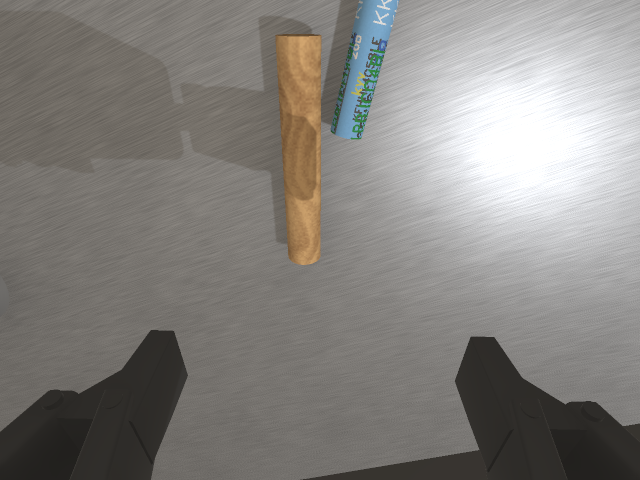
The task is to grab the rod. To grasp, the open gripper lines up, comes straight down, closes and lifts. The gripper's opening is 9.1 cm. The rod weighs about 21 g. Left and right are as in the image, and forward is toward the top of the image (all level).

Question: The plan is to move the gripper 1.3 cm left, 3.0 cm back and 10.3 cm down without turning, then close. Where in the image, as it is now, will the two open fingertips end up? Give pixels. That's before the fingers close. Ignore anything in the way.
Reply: (229, 249) and (375, 251)

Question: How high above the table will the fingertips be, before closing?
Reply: 0.4 cm

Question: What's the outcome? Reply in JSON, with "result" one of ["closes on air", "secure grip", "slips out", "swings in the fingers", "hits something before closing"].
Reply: {"result": "secure grip"}
